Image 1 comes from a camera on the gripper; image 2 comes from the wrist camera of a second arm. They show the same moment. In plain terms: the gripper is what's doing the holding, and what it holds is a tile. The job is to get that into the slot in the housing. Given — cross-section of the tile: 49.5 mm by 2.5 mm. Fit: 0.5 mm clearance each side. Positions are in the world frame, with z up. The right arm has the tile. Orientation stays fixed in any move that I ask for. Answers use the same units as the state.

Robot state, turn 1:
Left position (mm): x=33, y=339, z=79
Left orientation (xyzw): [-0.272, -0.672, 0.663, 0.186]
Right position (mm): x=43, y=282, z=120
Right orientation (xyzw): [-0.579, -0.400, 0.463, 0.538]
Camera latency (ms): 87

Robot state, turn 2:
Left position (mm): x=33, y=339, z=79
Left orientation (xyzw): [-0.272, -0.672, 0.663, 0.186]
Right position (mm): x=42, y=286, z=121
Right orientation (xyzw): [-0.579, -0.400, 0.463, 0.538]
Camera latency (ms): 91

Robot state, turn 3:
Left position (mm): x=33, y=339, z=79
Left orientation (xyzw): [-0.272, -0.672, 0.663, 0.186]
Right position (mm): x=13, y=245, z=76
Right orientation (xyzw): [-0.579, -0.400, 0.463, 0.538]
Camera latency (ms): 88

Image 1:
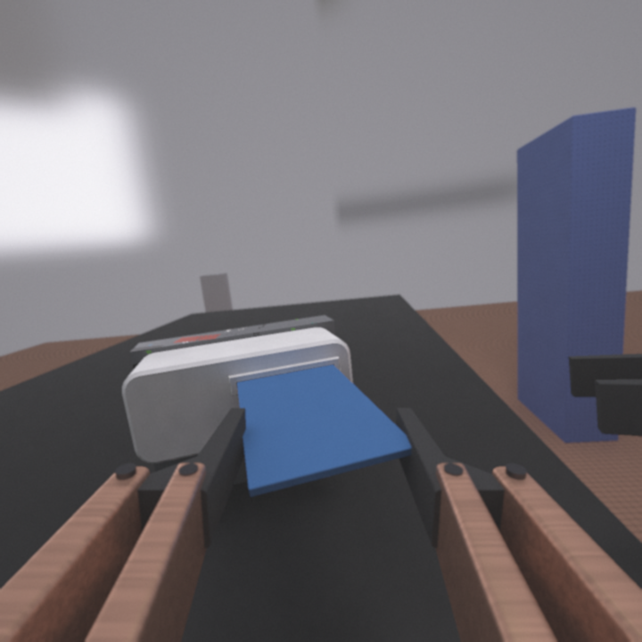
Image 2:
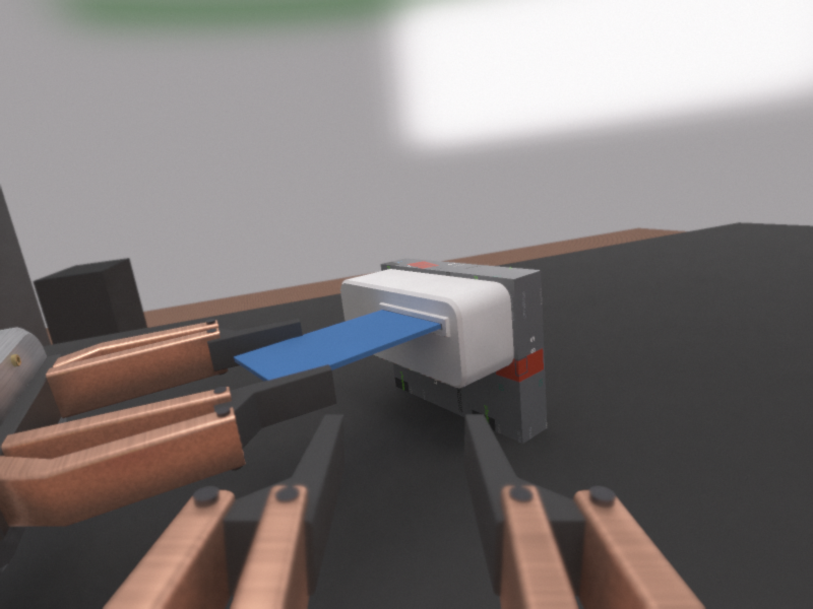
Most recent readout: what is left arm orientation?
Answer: [-0.272, -0.672, 0.663, 0.186]
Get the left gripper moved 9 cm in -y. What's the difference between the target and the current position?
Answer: x=0, y=-90, z=0
